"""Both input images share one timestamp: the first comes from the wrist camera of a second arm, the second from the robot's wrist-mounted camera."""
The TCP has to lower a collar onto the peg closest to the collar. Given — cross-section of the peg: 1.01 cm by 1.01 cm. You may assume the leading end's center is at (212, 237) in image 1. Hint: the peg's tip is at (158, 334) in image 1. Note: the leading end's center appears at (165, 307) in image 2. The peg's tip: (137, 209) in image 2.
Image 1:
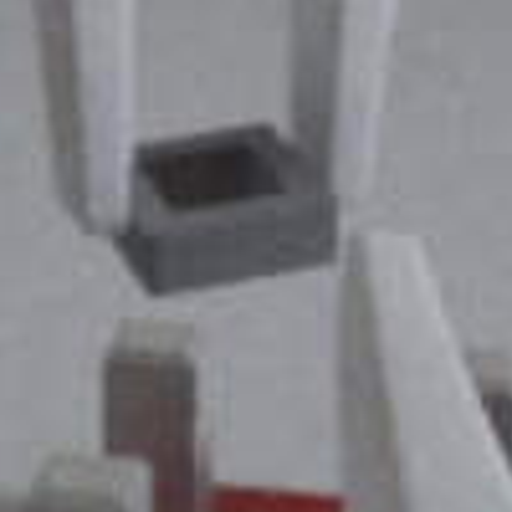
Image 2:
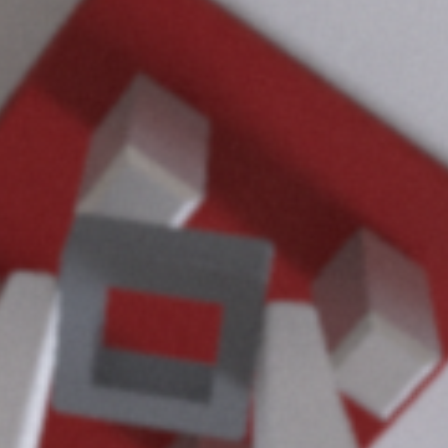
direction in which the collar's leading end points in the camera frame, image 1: [0.04, 0.90, 0.42]
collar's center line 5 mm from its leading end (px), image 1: (211, 194)
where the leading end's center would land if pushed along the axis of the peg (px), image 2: (171, 254)

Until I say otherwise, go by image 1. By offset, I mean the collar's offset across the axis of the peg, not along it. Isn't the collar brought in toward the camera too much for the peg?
Yes

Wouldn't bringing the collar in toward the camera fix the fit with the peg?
No
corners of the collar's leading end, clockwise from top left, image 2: (75, 209), (274, 240), (250, 400), (63, 370)
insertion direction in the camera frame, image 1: [0.00, 0.95, 0.30]

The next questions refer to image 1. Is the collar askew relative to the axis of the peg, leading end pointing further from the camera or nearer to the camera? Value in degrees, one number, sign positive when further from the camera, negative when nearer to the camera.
+7.5

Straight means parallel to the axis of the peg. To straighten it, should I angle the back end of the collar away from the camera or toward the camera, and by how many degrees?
Away from the camera, 7.5 degrees

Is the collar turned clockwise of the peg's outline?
No.
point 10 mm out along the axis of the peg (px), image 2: (131, 249)
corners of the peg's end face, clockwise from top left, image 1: (130, 318), (200, 324), (187, 352), (115, 346)
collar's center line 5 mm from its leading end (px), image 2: (158, 334)
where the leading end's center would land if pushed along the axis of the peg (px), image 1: (211, 347)

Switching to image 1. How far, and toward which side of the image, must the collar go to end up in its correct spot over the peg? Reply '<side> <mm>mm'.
left 6mm

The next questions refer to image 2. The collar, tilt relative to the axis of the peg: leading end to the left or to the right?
right

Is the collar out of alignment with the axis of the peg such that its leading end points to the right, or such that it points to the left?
right

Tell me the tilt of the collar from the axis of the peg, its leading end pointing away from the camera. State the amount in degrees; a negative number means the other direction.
-6.4

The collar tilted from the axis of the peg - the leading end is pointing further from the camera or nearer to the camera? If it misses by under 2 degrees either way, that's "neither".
nearer
